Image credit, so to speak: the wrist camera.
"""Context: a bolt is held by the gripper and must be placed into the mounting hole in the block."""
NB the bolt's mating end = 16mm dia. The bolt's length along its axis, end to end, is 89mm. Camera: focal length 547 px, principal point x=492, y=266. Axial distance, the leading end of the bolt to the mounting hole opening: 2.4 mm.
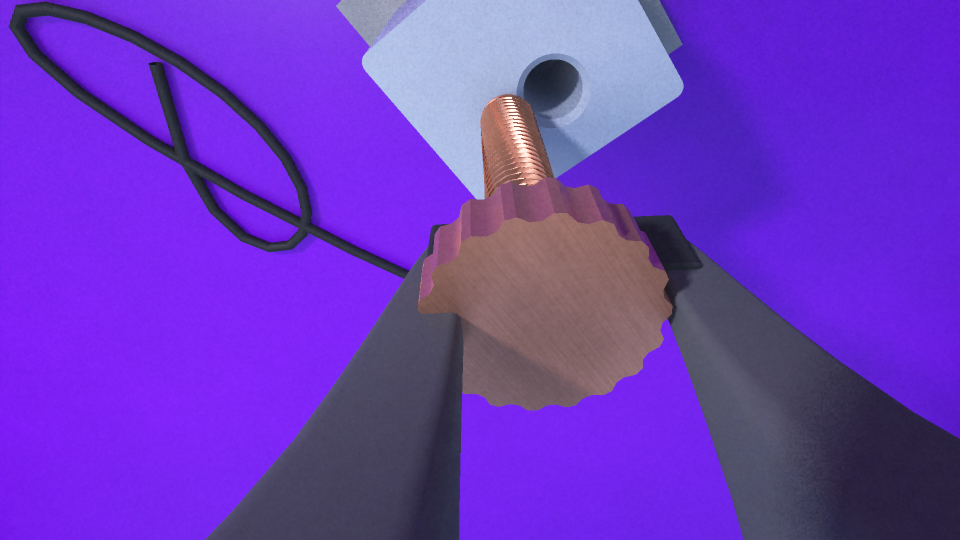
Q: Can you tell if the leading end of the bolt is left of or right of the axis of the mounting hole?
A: Left
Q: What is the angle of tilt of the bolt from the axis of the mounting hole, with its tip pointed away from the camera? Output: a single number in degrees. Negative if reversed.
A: -1
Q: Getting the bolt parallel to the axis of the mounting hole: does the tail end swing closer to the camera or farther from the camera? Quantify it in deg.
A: Closer, 1°
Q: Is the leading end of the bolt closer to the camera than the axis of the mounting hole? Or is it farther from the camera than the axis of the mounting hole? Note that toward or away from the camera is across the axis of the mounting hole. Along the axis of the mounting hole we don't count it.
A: Farther
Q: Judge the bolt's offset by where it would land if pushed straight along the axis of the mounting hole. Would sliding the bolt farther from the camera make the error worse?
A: Yes
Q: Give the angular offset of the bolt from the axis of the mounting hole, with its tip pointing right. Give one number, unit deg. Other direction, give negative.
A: -1
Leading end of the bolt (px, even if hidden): x=507, y=120
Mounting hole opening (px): x=553, y=92
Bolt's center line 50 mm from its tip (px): x=522, y=202
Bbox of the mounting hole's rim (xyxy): [523, 61, 583, 121]
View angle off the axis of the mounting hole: 18°
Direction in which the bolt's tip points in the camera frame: [-0.04, -0.56, 0.82]
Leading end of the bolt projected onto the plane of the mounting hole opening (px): x=507, y=117
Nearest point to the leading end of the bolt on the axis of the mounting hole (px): x=554, y=94
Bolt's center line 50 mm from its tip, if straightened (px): x=516, y=201
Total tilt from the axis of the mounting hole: 1°
